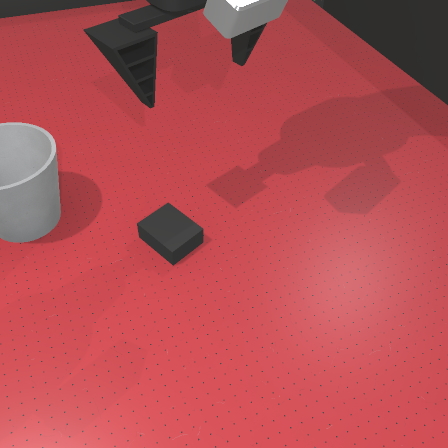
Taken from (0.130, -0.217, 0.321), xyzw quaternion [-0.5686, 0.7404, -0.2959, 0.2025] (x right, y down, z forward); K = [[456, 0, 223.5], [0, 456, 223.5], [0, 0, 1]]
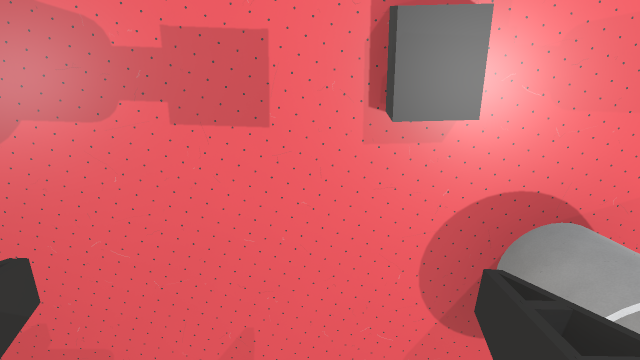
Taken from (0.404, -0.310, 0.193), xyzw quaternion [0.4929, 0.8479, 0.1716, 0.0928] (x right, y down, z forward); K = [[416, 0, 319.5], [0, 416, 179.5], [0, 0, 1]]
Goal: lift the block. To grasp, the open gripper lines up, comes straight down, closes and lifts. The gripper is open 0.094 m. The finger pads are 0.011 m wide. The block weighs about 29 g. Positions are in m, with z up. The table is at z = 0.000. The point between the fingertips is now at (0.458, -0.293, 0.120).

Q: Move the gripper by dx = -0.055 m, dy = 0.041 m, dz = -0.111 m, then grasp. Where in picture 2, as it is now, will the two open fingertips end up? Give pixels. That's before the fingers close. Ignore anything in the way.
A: (324, 73) and (538, 80)

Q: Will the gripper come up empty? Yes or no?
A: No
